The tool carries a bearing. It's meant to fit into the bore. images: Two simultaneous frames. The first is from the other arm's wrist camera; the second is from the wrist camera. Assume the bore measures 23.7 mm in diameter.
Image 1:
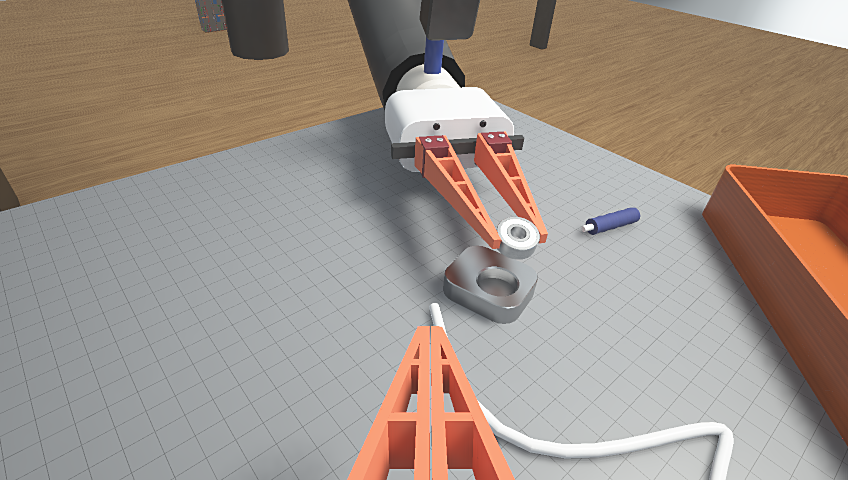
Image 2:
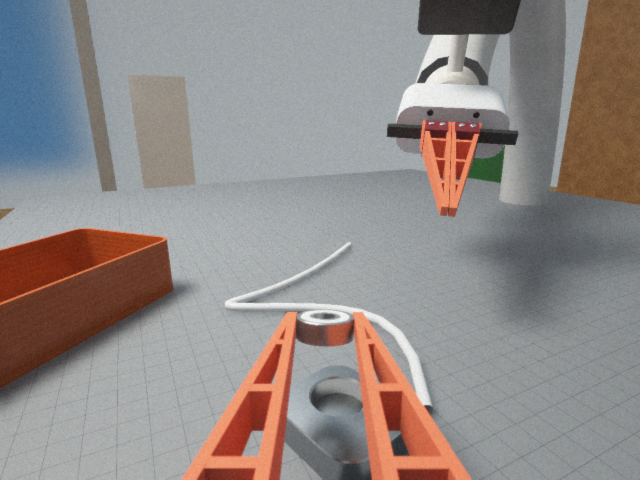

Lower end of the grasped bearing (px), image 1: (514, 242)
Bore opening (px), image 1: (497, 281)
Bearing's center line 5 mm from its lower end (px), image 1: (516, 236)
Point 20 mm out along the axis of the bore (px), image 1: (502, 254)
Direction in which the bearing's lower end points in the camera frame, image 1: [-0.08, 0.62, 0.78]
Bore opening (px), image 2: (338, 394)
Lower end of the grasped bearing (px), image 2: (324, 336)
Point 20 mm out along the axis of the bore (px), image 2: (339, 353)
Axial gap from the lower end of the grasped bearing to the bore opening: 27.8 mm
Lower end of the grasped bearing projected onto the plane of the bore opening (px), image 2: (325, 395)
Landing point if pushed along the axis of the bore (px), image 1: (506, 279)

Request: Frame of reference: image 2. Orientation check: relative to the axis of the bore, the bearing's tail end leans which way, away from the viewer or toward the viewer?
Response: Away

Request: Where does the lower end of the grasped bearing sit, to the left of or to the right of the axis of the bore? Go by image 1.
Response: Right
